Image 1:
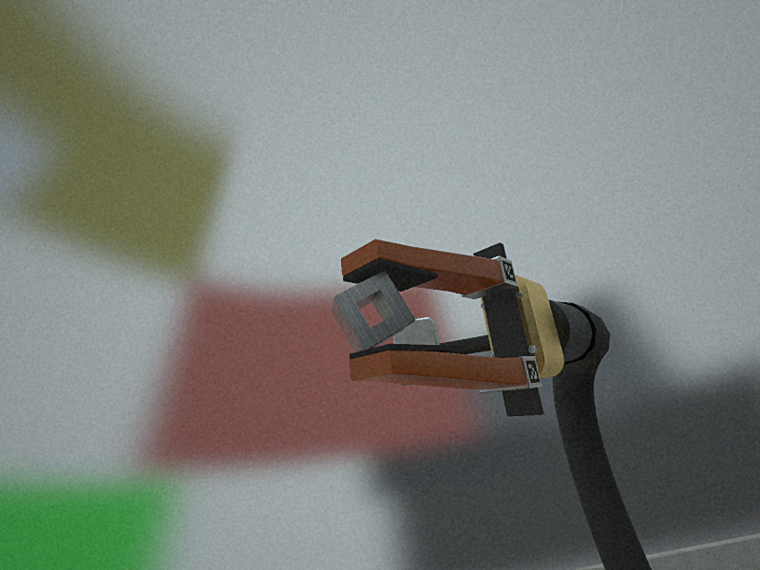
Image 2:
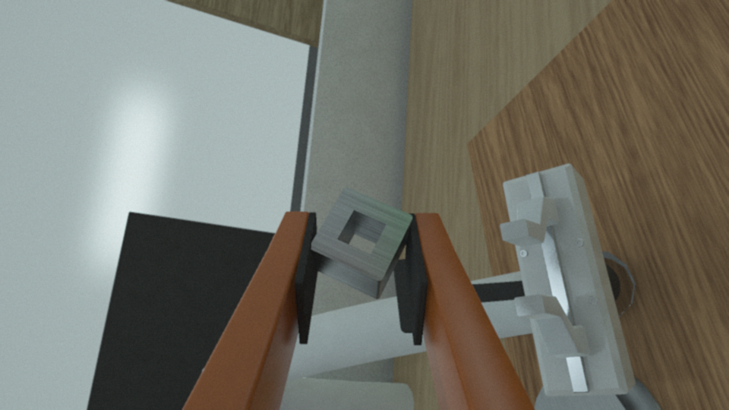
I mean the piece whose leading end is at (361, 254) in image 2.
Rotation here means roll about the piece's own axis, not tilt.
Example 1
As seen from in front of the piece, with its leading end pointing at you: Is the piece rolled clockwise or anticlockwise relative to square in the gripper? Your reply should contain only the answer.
anticlockwise

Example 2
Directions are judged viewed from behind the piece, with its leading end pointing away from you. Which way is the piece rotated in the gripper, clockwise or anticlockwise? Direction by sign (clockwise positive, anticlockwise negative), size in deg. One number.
+26
